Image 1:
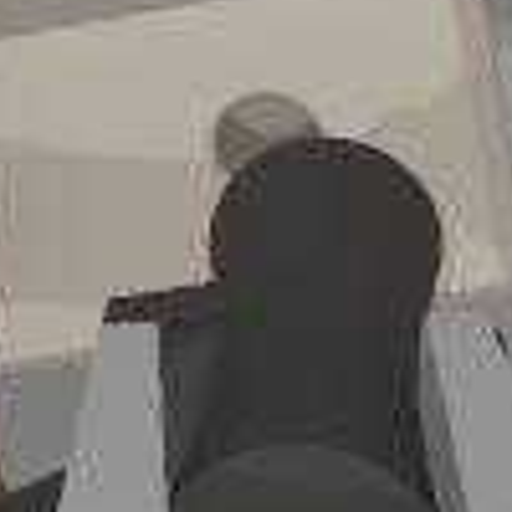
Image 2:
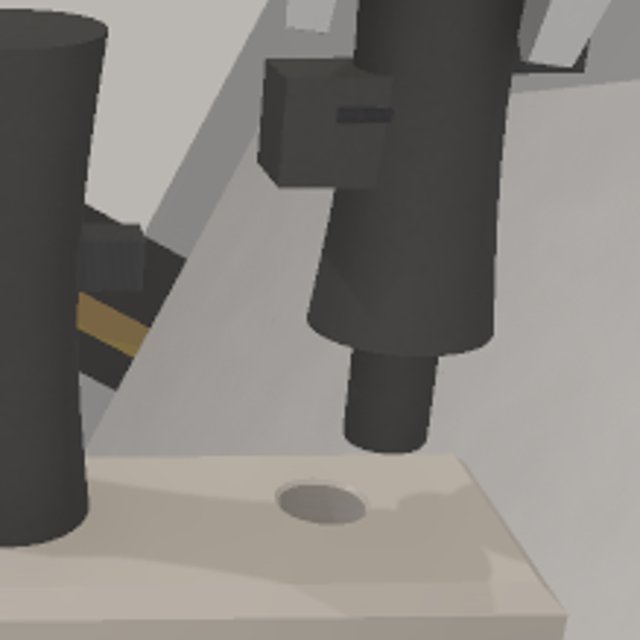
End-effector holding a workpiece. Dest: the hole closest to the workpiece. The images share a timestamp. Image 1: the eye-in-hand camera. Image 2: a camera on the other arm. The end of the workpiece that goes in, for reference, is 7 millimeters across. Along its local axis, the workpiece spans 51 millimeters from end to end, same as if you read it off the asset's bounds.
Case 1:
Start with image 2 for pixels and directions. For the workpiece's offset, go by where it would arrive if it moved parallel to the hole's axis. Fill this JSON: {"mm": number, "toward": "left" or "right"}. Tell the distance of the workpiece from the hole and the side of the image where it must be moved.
{"mm": 4.4, "toward": "left"}
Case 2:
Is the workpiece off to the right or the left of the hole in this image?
The right
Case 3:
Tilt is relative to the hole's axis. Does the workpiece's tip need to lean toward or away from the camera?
It needs to lean away from the camera.
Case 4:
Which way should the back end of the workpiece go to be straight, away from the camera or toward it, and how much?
Toward the camera, 3 degrees.
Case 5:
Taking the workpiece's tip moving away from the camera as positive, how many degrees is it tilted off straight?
-3°
